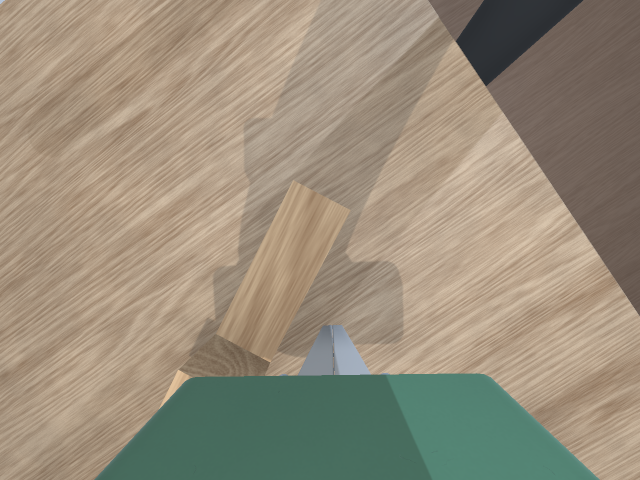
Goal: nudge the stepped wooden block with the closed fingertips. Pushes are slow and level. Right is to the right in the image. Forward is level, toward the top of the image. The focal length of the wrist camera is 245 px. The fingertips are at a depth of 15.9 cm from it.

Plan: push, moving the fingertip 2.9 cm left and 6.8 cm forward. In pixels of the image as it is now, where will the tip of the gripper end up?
[287, 225]

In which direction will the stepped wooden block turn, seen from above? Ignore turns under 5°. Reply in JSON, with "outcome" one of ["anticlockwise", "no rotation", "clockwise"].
{"outcome": "anticlockwise"}

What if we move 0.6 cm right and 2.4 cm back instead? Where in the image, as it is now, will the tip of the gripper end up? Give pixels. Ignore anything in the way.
[342, 364]

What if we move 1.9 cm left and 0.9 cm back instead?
[304, 341]
